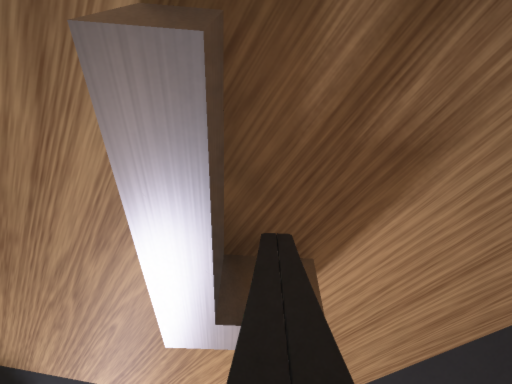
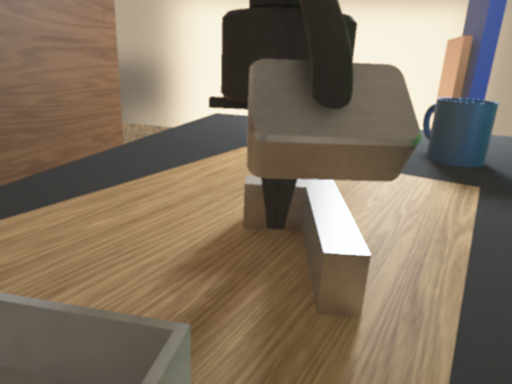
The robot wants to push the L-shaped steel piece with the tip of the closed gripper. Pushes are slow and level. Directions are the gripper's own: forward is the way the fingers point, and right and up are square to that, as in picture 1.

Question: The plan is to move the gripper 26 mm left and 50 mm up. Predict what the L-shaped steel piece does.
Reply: It slides, and turns counterclockwise by about 10° (seen from above).

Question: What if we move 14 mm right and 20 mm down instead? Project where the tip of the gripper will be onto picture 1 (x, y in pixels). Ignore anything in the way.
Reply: [304, 271]
